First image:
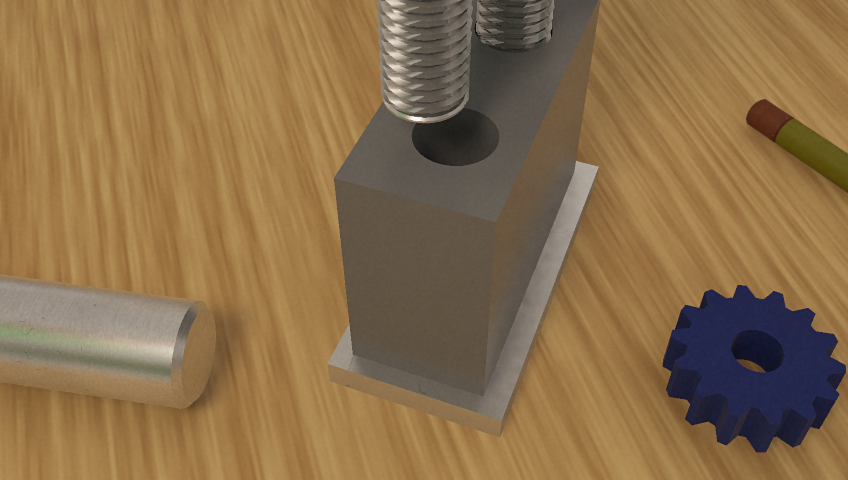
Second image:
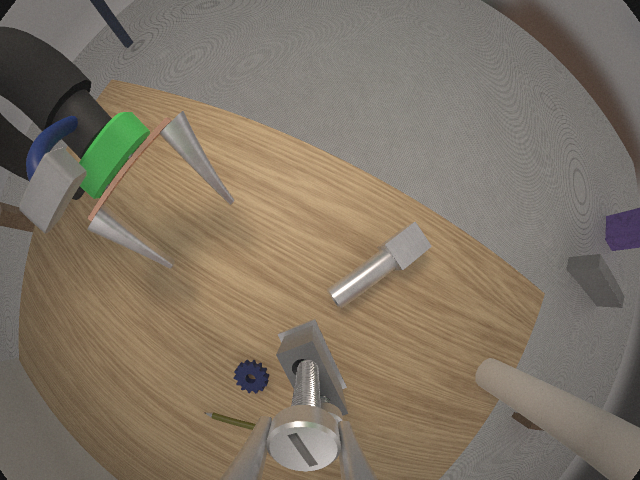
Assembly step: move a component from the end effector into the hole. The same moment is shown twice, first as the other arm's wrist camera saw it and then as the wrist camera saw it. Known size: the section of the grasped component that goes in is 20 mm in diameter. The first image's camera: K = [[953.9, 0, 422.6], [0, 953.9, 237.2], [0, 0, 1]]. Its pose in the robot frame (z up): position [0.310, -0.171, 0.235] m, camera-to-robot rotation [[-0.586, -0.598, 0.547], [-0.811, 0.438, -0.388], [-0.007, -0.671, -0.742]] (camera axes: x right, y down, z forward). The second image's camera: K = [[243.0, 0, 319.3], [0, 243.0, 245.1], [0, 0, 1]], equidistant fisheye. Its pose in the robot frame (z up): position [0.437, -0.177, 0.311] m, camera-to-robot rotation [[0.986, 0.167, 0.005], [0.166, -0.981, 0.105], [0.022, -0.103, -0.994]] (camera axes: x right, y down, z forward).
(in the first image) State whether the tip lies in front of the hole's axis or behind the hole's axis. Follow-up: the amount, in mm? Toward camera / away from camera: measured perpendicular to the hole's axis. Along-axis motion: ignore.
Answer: behind, 1.0 mm
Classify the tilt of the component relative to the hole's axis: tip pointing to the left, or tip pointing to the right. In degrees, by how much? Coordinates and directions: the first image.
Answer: left, 0.2 deg
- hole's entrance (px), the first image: [455, 135]
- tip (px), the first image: [425, 96]
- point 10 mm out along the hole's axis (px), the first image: [456, 102]
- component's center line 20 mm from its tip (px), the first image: [424, 22]
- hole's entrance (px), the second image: [302, 368]
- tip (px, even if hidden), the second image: [308, 369]
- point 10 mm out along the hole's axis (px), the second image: [301, 372]
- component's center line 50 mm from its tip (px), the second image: [306, 395]
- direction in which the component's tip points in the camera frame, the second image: [-0.02, 0.10, 1.00]
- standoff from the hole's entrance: 10.7 mm
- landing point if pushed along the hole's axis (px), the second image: [308, 364]
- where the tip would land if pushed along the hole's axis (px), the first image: [425, 132]
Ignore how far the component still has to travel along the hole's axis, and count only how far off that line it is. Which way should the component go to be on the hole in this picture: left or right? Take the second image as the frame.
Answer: left
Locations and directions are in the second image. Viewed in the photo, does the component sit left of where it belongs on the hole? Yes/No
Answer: No
